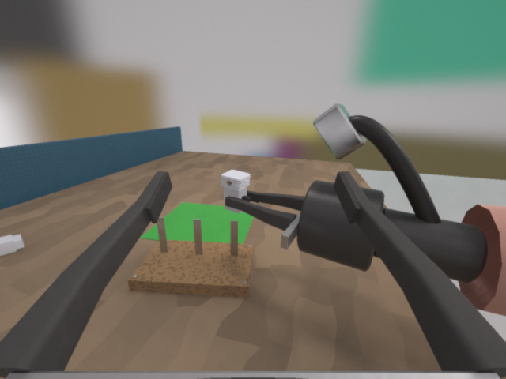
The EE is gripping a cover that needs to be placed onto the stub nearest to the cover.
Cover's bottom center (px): (235, 209)
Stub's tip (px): (234, 220)
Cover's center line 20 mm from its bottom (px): (235, 194)
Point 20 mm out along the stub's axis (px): (234, 206)
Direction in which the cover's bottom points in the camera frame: [-0.05, 0.91, 0.41]
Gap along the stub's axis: 17.5 mm
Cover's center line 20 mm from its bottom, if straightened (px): (235, 193)
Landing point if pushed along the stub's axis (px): (235, 222)

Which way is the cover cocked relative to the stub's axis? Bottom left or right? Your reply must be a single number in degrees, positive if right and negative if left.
-1

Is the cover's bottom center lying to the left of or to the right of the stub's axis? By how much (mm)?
1.0 mm right

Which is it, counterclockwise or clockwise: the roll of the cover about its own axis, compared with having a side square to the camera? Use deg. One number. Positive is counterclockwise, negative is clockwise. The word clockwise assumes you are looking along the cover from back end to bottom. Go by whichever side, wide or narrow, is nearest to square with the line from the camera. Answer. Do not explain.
-33

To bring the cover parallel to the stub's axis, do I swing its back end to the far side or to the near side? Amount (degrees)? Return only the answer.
5° to the far side

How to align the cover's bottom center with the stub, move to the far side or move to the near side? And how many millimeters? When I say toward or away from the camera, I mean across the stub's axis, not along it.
Hard to tell from this view: somewhere between 2.0 mm to the near side and 9.0 mm to the far side. I'd look again from closer, or from another side.

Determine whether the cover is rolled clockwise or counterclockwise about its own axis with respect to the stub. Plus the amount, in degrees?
26° clockwise

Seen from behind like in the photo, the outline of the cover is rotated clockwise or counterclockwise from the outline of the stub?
clockwise
